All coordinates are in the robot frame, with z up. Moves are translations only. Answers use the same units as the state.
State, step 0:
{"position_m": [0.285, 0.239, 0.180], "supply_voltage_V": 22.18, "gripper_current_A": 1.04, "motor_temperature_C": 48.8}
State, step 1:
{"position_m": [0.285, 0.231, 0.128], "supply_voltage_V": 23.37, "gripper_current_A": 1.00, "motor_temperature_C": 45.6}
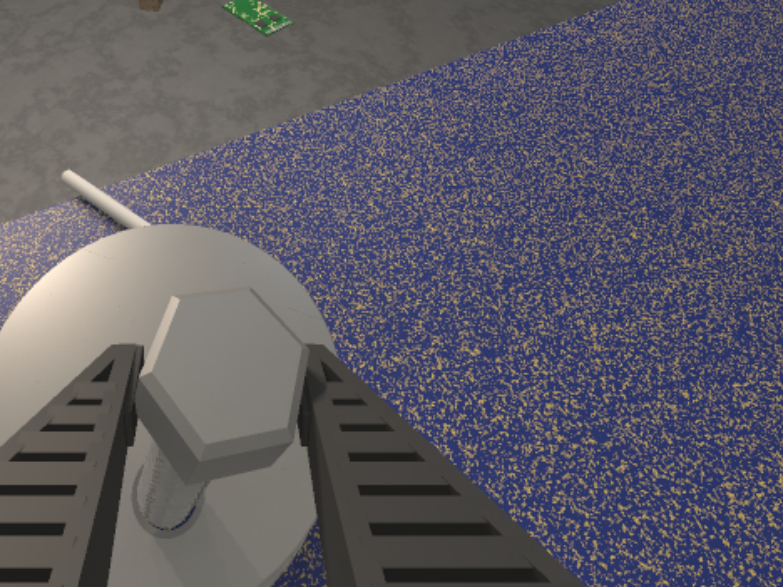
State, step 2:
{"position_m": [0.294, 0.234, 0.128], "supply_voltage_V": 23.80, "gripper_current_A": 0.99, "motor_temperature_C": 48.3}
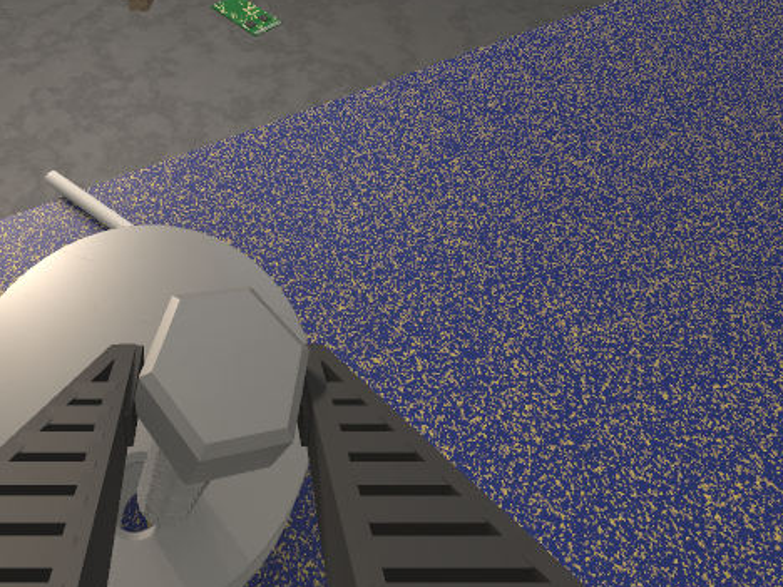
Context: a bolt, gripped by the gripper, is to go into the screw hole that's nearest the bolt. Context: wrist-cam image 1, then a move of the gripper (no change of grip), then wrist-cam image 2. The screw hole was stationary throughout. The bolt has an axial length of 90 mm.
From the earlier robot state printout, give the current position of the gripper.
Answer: [0.294, 0.234, 0.128]
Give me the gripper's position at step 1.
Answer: [0.285, 0.231, 0.128]
